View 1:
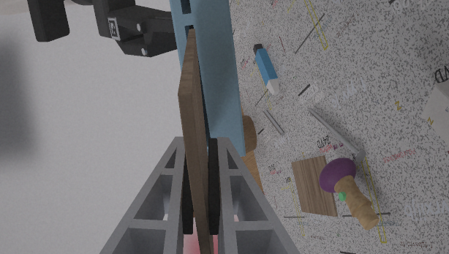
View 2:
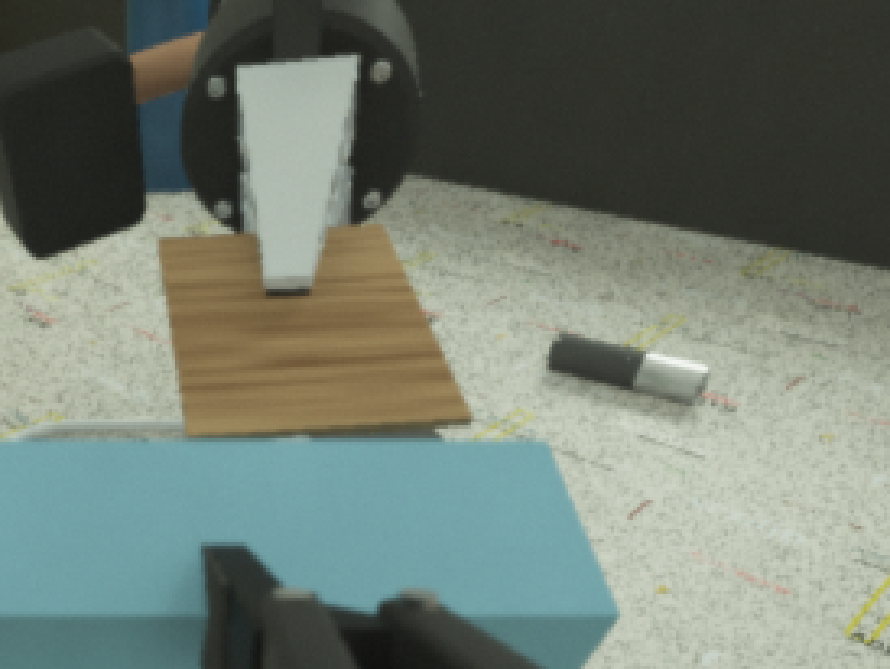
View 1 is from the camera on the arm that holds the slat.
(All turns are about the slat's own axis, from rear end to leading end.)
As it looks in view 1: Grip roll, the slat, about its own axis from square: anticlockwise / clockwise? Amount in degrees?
anticlockwise, 6 deg
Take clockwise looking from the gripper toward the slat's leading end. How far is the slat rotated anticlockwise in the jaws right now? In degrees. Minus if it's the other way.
6
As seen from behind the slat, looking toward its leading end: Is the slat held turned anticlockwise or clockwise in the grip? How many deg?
anticlockwise, 6 deg
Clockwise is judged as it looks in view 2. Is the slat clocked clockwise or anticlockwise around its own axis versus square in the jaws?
clockwise
